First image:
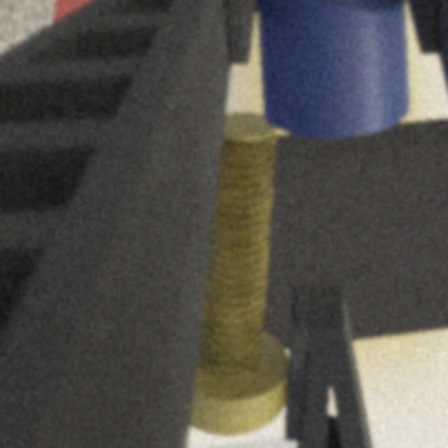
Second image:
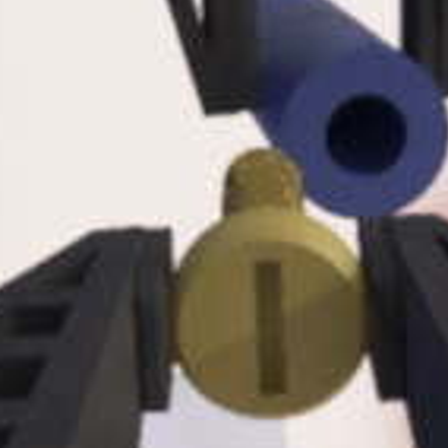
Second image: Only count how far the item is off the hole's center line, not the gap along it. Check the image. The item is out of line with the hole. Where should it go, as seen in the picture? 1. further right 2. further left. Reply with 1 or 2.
1

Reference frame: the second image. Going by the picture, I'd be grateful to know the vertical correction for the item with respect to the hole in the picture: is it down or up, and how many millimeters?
Up, 3.9 mm

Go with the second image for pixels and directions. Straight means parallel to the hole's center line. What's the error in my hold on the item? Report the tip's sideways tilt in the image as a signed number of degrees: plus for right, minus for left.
7.4°
